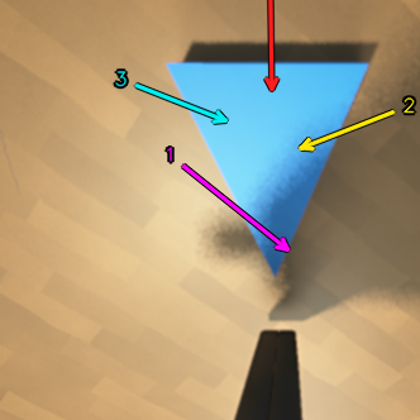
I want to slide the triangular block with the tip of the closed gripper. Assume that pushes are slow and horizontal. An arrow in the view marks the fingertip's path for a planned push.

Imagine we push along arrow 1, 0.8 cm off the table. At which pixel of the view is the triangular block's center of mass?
(272, 141)

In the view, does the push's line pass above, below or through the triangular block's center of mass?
Below it

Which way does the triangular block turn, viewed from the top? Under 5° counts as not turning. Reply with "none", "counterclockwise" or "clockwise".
counterclockwise
